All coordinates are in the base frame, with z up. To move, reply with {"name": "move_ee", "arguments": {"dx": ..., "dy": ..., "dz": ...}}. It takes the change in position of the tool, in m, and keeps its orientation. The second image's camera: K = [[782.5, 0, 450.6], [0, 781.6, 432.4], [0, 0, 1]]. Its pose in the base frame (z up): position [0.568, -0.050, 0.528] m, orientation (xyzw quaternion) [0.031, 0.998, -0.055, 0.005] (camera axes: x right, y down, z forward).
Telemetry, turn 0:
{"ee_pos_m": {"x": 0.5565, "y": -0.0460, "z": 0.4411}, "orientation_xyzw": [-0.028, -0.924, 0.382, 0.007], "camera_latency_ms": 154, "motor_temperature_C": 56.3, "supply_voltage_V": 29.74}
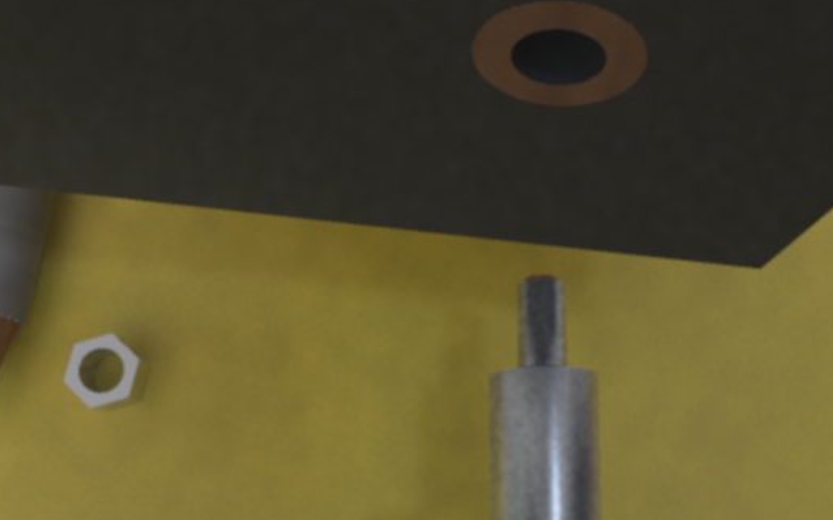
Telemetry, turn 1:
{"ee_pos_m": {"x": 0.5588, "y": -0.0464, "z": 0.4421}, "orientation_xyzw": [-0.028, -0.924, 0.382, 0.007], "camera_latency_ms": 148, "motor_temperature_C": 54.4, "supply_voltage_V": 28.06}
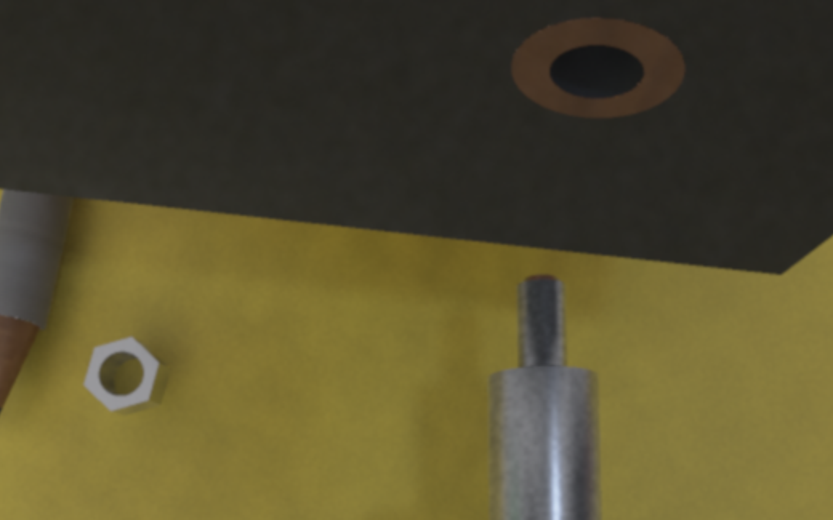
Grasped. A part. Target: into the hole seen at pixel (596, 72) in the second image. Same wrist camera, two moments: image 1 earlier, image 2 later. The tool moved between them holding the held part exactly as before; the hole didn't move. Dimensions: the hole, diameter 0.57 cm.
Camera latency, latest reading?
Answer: 148 ms

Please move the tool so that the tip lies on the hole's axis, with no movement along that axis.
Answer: {"name": "move_ee", "arguments": {"dx": 0.0007, "dy": -0.0001, "dz": 0.0397}}

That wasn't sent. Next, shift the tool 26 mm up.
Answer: {"name": "move_ee", "arguments": {"dx": 0.0000, "dy": 0.0000, "dz": 0.0260}}
